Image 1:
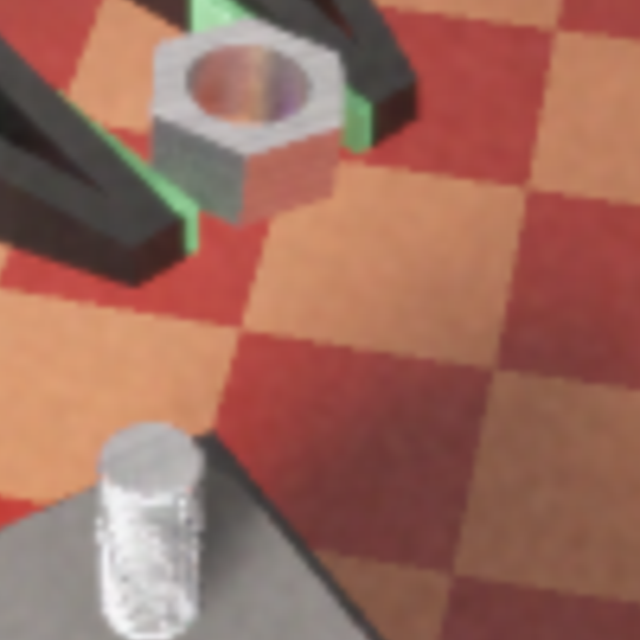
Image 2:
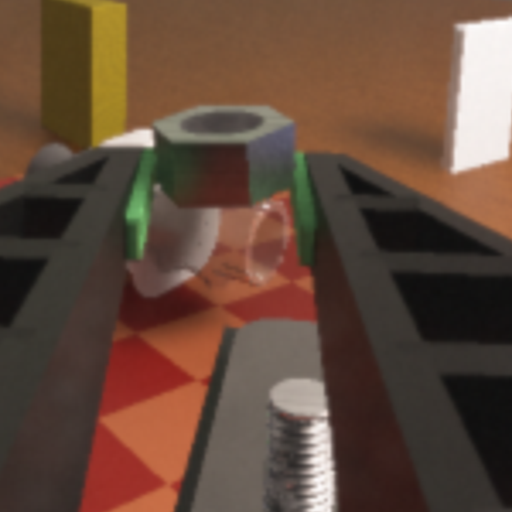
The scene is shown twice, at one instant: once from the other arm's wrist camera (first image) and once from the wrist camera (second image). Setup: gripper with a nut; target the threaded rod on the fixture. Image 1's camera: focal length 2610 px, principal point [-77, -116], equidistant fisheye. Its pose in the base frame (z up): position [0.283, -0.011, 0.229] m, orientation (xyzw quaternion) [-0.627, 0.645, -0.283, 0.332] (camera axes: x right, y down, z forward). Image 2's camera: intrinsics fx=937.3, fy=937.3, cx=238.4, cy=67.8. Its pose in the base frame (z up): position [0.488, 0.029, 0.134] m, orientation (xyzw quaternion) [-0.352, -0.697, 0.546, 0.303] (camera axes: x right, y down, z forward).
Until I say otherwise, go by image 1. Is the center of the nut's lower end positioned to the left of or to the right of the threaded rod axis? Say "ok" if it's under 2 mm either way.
right
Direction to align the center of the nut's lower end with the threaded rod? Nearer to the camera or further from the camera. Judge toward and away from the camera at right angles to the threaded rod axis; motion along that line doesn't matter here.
nearer
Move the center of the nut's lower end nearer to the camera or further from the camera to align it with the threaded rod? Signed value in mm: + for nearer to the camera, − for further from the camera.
+7.0
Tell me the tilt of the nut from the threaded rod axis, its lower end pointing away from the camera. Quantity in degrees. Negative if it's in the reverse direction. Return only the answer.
-3
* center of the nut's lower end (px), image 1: [240, 159]
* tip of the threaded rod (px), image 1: [149, 460]
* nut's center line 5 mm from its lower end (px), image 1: [246, 104]
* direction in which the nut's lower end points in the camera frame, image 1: [0.00, 0.82, 0.58]
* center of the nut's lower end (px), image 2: [225, 186]
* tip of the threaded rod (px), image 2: [303, 396]
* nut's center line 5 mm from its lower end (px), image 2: [222, 139]
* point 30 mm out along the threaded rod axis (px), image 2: [319, 135]
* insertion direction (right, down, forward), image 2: [-0.04, 0.98, 0.22]
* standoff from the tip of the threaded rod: 24.6 mm
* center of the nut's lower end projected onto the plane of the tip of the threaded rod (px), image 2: [217, 400]
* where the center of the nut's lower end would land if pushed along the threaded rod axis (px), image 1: [236, 388]
